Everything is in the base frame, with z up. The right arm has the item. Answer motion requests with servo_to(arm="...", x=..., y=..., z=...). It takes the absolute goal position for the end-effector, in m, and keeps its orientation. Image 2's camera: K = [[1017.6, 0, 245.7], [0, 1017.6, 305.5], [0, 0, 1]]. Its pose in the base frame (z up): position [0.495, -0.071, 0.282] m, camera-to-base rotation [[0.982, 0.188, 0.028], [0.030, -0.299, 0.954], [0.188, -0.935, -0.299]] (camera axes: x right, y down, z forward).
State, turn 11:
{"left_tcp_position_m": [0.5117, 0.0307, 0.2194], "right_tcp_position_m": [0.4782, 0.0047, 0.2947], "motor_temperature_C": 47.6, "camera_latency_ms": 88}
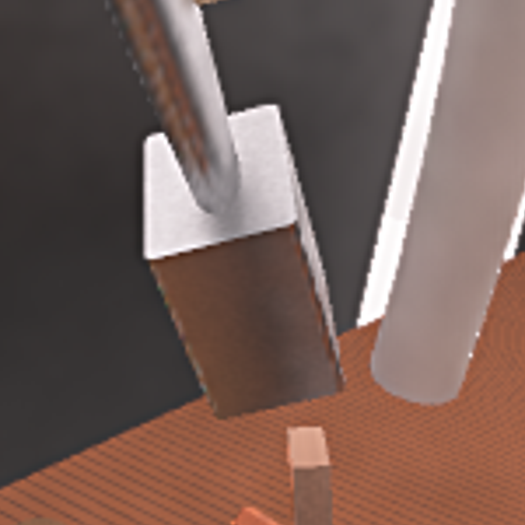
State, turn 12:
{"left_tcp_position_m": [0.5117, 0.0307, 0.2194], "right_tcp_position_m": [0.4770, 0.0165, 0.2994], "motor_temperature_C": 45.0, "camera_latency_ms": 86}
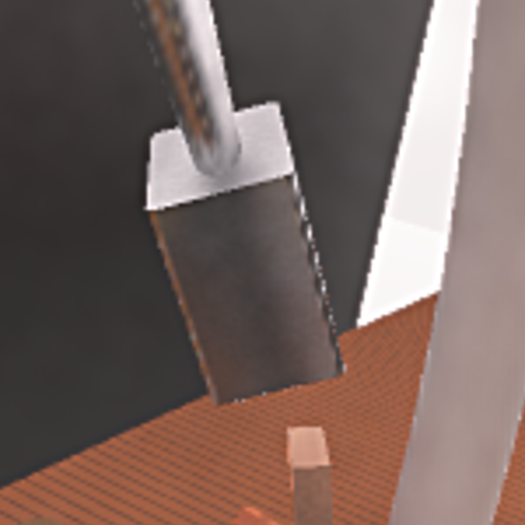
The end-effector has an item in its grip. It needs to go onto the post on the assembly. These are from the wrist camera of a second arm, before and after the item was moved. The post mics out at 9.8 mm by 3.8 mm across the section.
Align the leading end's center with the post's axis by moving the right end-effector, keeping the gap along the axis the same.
servo_to(arm="right", x=0.4801, y=0.0109, z=0.3002)
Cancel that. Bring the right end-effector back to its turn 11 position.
servo_to(arm="right", x=0.4782, y=0.0047, z=0.2947)
